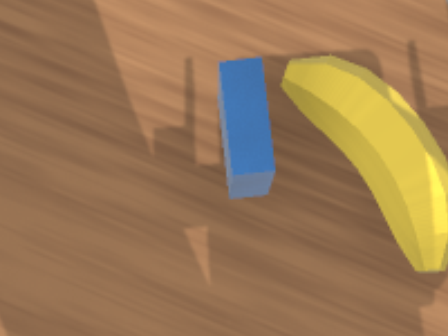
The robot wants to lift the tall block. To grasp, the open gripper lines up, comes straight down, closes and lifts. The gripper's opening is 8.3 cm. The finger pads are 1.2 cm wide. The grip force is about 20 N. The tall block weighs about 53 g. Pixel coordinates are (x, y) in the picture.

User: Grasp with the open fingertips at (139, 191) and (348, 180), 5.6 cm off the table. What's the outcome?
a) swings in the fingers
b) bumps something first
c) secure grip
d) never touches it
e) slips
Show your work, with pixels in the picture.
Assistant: Way in: clear.
The fingers overlap it by 2.3 cm from their tips.
Width at the pads: 1.6 cm
Once gripped, the pads press on it head-on.
Weight: about 53 g
Center of mass: (244, 132), 2.1 cm horizontally from the middle of where it's gripped
The pads can hold that.
Answer: c
